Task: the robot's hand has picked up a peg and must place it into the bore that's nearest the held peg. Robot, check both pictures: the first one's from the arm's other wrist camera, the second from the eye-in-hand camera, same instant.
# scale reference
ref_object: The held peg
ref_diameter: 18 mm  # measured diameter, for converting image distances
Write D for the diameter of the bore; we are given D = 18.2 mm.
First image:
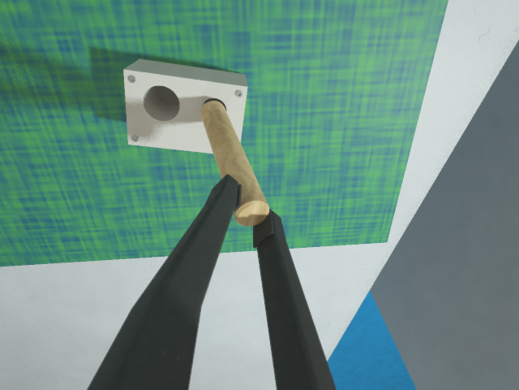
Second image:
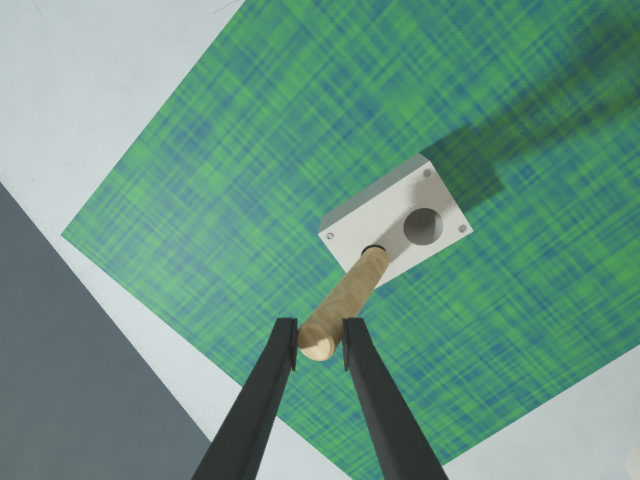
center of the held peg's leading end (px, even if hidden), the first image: (212, 111)
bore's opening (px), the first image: (214, 110)
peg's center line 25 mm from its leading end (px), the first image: (219, 130)
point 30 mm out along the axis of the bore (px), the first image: (212, 124)
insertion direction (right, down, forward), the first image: [-0.08, -0.52, 0.85]
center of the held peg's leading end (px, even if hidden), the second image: (376, 259)
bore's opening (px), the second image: (374, 257)
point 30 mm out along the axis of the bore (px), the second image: (376, 275)
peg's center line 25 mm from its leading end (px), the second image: (365, 273)
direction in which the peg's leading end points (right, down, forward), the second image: [0.38, -0.30, 0.87]
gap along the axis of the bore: 4 mm
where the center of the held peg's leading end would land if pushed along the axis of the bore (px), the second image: (376, 257)
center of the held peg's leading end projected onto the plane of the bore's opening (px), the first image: (212, 109)
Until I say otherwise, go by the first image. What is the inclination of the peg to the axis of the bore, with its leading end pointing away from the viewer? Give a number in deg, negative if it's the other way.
-9.5
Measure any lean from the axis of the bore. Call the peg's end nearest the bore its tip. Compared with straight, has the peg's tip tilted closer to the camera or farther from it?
Closer to the camera.
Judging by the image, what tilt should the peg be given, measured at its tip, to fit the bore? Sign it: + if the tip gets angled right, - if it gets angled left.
15.3°
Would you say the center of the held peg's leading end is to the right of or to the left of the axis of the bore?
left
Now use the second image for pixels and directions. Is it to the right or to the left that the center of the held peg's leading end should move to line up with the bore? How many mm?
left, 1 mm
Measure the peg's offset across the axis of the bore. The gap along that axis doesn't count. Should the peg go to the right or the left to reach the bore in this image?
The left
